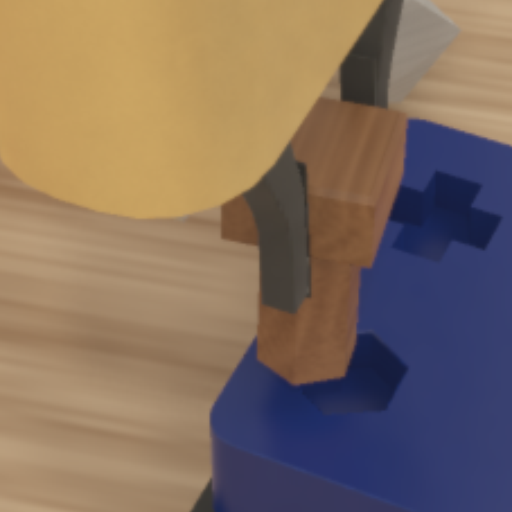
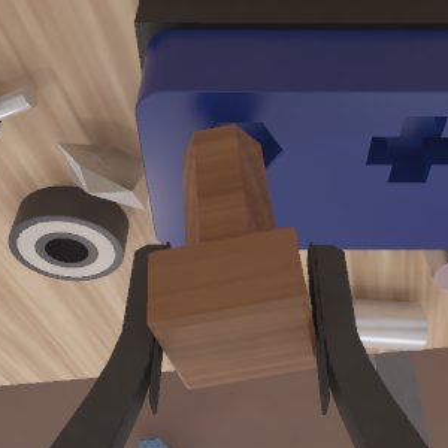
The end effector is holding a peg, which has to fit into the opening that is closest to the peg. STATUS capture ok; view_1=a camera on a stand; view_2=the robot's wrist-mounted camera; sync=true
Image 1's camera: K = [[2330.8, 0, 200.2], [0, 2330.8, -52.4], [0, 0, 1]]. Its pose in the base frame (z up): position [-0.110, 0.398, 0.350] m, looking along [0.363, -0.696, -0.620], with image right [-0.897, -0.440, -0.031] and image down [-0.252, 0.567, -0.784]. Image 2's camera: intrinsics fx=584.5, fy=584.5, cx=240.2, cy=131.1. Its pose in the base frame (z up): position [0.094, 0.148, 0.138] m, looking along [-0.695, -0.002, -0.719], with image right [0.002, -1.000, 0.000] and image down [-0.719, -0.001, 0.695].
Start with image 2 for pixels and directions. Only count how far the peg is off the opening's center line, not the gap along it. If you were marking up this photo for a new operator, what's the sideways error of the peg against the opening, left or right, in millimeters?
Left, 4 mm

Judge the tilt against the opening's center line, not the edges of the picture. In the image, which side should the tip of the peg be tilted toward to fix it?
Right

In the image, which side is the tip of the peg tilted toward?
Left

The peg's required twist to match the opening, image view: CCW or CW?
CW

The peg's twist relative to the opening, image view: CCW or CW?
CCW

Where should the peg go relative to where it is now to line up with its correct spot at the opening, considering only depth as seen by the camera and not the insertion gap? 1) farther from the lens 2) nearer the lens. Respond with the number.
1
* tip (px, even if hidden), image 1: [306, 352]
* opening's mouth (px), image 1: [348, 371]
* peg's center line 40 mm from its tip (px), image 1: [315, 169]
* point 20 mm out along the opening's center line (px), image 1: [349, 291]
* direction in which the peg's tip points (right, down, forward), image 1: [-0.01, 0.84, 0.55]
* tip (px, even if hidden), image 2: [221, 150]
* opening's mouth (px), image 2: [238, 151]
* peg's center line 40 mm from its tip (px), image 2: [238, 317]
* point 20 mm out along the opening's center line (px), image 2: [238, 219]
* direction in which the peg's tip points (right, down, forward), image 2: [-0.10, -0.69, 0.72]
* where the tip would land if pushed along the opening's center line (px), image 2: [221, 132]
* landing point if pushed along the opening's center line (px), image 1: [306, 375]

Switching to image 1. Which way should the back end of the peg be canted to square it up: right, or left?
It should be canted left.

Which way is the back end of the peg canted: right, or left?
It's canted right.
